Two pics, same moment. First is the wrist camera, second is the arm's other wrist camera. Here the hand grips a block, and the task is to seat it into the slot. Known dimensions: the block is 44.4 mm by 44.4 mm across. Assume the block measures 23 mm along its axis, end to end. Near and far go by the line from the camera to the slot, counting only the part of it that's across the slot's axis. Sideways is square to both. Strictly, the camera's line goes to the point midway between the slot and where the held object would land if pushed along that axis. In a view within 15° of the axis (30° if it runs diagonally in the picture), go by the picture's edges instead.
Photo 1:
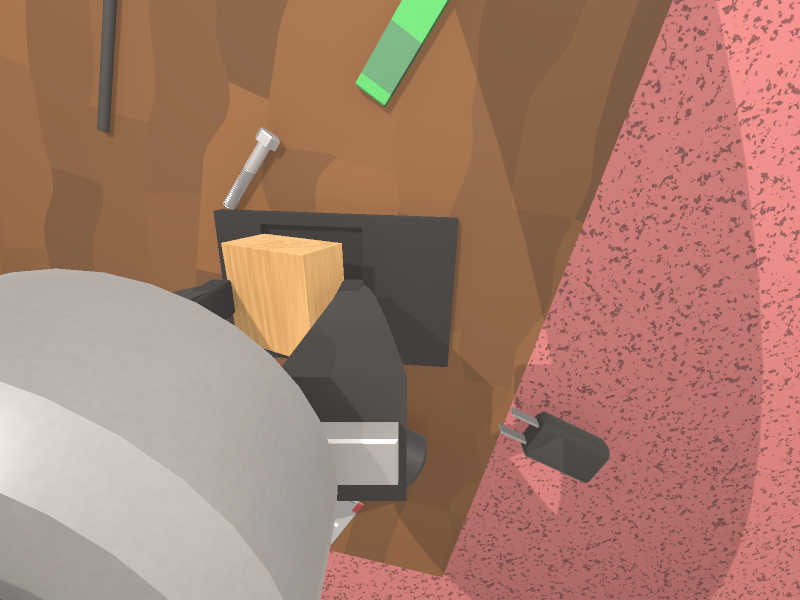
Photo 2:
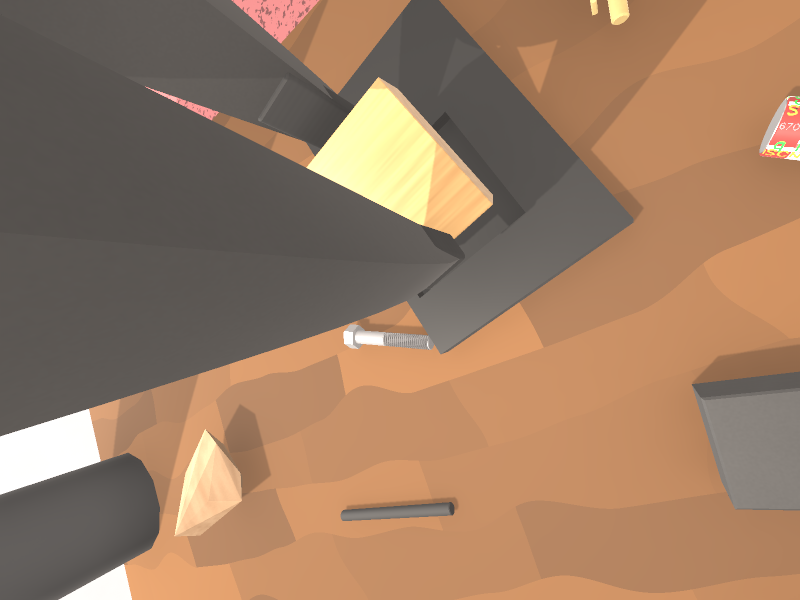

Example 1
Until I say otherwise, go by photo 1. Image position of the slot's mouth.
(313, 275)

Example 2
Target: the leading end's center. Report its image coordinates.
(305, 286)

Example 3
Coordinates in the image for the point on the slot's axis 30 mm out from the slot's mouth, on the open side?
(293, 294)

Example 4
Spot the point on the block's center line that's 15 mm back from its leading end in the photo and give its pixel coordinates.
(281, 296)

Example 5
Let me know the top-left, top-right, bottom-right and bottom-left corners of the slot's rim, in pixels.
(260, 224), (362, 227), (362, 324), (269, 319)

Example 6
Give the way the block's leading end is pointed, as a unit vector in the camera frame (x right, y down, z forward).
[0.49, -0.31, 0.82]

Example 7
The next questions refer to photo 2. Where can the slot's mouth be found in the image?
(432, 207)

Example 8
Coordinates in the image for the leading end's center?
(398, 192)

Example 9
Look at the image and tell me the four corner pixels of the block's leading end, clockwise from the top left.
(398, 89), (492, 194), (399, 280), (313, 191)

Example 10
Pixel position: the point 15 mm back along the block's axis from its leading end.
(387, 198)

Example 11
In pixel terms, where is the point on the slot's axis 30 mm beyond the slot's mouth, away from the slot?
(391, 191)

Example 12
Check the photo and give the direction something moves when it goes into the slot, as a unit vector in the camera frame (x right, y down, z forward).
[0.50, -0.03, 0.86]

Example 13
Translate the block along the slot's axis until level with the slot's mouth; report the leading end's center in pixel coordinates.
(426, 204)

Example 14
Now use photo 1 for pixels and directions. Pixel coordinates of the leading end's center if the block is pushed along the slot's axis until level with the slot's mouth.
(318, 273)

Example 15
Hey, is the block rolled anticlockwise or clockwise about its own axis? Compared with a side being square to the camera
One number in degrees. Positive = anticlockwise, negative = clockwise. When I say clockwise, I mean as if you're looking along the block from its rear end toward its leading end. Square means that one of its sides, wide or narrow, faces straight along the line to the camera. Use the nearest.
-24.9

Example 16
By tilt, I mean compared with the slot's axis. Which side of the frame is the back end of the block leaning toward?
Left

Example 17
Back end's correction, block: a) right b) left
a

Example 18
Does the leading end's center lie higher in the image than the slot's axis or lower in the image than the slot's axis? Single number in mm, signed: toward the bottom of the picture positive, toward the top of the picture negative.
-1.0

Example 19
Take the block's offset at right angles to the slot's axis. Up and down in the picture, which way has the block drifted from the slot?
Up

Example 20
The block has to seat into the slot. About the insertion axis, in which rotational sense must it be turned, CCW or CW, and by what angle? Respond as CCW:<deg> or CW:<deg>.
CW:1.5

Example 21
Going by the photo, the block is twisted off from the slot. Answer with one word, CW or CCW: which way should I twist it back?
CW
